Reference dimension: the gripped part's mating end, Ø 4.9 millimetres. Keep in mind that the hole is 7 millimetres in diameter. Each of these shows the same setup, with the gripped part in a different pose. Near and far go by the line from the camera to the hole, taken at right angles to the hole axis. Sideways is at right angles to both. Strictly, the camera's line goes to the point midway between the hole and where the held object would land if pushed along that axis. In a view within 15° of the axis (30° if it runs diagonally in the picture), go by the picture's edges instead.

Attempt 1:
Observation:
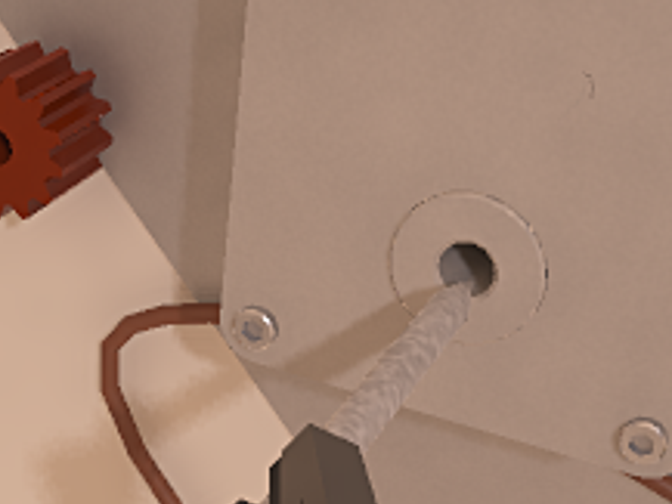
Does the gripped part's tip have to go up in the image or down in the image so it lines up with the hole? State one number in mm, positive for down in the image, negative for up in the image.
-1

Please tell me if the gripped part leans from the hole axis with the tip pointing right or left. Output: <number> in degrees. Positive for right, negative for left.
0
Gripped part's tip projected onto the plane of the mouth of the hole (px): (471, 279)

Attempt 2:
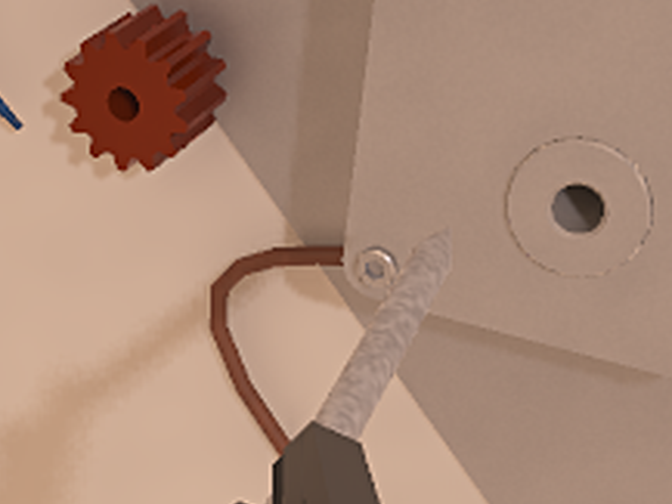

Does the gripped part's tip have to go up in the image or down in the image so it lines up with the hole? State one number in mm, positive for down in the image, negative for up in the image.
8

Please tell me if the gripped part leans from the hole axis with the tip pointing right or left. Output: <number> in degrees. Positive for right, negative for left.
-2
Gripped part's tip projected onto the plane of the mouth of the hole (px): (513, 143)

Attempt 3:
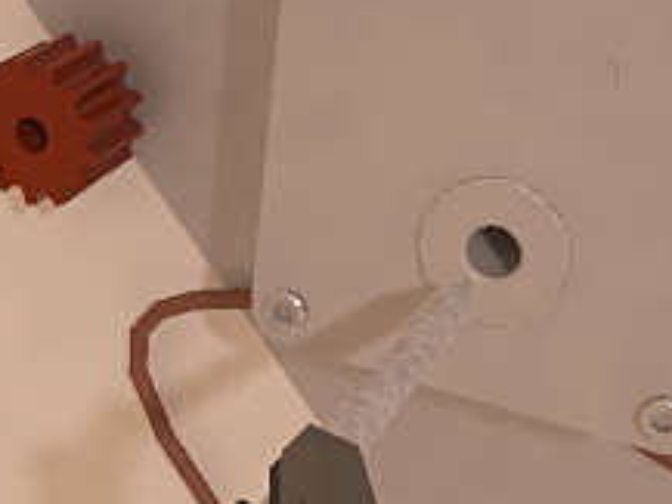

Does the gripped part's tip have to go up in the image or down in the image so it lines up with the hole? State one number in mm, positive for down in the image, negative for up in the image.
0

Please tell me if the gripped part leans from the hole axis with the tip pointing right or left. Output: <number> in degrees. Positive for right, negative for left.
0
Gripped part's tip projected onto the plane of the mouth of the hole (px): (491, 254)

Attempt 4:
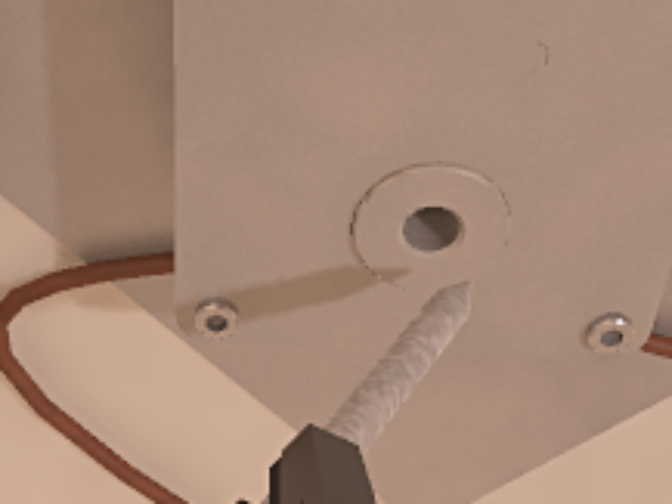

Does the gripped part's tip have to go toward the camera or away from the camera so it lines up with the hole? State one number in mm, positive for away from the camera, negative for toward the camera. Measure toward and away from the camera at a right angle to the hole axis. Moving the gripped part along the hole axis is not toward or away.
-1

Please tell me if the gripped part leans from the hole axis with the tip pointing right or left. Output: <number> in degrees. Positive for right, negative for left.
20
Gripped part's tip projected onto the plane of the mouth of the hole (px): (463, 235)

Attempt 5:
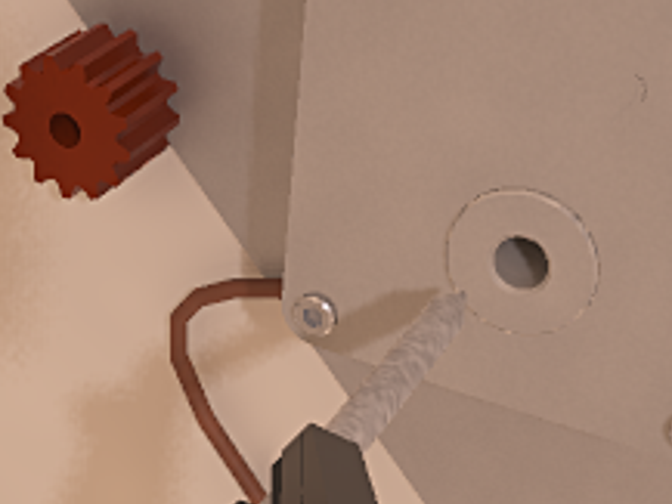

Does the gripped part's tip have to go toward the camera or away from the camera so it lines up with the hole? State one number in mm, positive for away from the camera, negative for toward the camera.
-3

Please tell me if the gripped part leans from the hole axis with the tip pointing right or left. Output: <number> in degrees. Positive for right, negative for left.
0
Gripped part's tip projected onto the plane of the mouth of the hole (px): (485, 265)
